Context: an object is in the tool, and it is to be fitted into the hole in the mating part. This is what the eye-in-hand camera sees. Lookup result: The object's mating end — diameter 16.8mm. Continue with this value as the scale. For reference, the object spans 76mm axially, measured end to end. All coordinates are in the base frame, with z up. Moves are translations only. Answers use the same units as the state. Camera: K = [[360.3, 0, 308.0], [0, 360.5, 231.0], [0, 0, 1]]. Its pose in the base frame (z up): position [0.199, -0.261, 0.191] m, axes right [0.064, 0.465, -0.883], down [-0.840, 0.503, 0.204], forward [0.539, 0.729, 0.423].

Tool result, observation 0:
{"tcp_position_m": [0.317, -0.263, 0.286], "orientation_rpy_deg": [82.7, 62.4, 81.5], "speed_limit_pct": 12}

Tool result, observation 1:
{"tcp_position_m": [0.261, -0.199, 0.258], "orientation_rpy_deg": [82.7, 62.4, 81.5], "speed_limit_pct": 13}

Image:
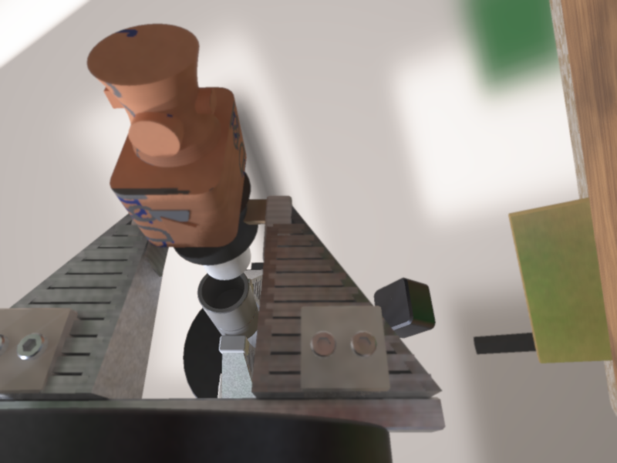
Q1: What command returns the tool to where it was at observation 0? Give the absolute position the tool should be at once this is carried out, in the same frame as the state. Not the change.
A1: [0.317, -0.263, 0.286]

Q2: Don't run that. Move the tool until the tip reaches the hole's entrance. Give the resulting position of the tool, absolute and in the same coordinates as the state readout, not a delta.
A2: [0.260, -0.181, 0.275]
